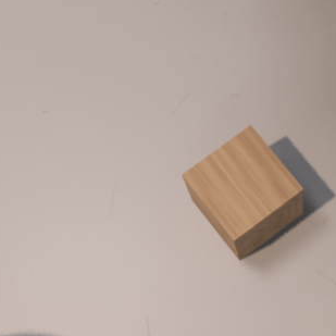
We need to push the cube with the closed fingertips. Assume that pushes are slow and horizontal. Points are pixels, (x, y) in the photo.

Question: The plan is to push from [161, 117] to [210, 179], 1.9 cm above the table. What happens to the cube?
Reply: It slides, and turns counterclockwise by about 10° (seen from above).
